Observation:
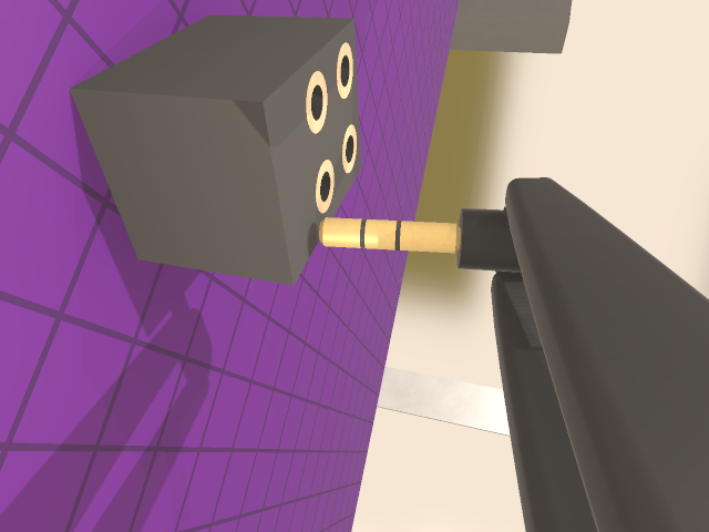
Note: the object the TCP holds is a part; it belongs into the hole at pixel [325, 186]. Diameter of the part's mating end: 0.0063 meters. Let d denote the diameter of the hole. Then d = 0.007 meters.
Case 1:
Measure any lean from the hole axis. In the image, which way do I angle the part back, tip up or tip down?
Tip up

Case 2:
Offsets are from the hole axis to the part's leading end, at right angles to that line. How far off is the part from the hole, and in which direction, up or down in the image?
10 mm down

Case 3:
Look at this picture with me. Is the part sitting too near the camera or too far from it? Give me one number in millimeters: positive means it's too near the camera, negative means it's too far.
+5 mm

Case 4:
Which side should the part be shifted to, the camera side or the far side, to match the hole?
The far side, 5 mm.

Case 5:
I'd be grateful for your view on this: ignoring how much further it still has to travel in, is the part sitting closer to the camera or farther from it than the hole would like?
closer

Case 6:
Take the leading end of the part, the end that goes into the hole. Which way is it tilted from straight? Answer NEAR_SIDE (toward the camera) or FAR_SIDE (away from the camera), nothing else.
NEAR_SIDE
